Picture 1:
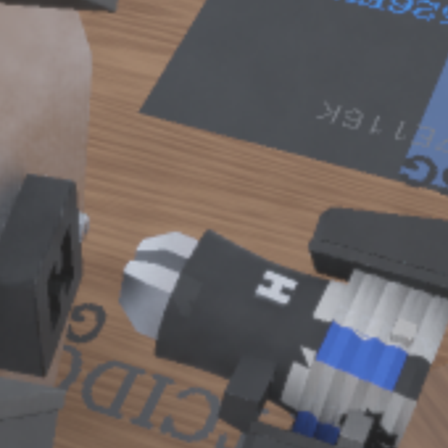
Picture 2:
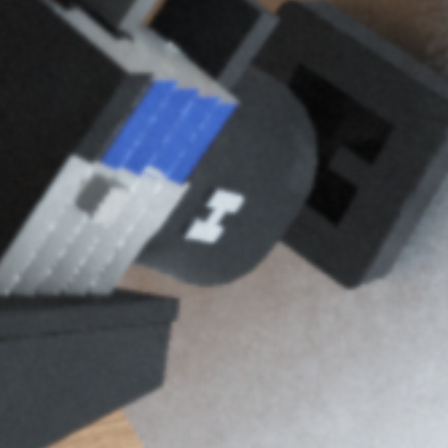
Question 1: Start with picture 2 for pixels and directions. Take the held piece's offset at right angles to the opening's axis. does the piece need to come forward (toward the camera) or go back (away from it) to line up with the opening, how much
forward, 3 mm
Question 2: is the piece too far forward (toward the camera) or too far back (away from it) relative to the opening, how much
too far back, 3 mm
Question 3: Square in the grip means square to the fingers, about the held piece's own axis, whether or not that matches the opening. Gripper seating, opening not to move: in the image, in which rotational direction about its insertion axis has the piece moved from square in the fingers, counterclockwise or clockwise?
Clockwise
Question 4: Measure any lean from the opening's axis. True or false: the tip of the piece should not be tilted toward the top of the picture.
False
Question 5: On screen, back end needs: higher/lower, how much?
Lower, 12°
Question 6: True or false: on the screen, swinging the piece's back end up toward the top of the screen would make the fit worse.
True
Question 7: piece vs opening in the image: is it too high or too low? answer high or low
low
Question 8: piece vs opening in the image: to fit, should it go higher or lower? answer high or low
high
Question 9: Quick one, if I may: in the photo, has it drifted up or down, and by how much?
Down, 3 mm
